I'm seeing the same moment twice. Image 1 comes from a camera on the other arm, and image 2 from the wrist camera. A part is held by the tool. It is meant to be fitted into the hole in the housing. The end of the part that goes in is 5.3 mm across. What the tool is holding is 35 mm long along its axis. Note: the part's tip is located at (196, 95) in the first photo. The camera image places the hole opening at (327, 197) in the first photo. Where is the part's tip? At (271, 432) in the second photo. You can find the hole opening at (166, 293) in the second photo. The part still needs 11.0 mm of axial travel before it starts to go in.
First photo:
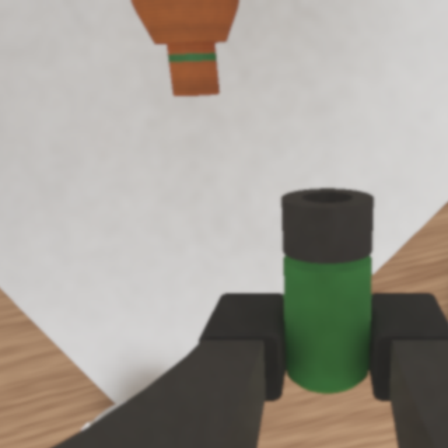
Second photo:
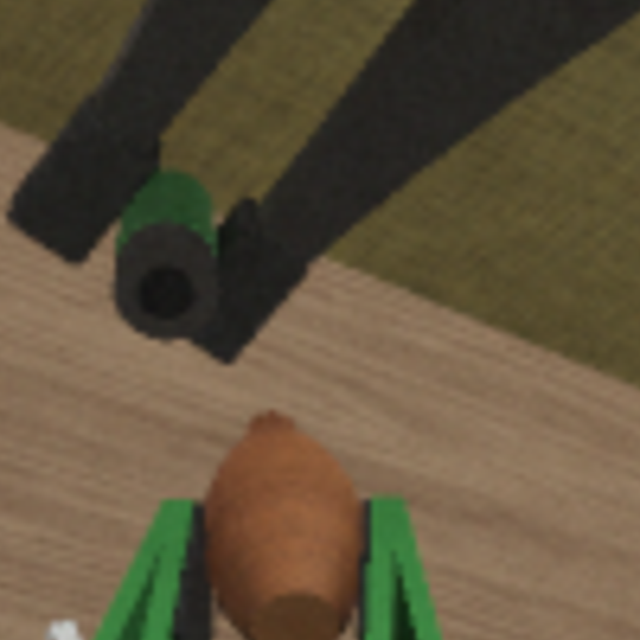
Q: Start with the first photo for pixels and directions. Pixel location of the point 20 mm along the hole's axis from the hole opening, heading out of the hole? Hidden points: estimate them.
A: (327, 4)

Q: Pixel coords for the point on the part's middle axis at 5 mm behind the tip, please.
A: (191, 47)

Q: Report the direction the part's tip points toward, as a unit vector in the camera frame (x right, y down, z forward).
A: [0.04, 0.92, 0.40]

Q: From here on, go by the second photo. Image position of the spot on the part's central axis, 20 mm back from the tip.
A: (284, 538)

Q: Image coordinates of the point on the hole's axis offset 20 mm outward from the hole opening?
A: (165, 376)

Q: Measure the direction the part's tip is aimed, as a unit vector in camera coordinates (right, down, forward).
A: [-0.14, -0.47, 0.87]

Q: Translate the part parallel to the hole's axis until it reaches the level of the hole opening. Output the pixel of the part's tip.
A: (266, 385)

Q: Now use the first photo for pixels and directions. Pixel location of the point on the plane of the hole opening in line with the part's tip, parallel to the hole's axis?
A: (204, 192)

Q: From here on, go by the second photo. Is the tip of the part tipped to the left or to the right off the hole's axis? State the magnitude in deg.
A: Left, 1°

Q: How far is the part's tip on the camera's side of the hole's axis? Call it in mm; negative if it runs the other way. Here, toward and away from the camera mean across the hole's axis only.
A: -11

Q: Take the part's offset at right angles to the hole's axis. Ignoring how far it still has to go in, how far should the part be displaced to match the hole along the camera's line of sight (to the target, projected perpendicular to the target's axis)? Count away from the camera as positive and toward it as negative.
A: -11 mm

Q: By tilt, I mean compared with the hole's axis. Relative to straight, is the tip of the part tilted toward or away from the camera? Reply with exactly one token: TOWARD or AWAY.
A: TOWARD

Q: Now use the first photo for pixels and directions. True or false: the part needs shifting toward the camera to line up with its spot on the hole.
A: True

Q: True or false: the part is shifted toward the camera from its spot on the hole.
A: False
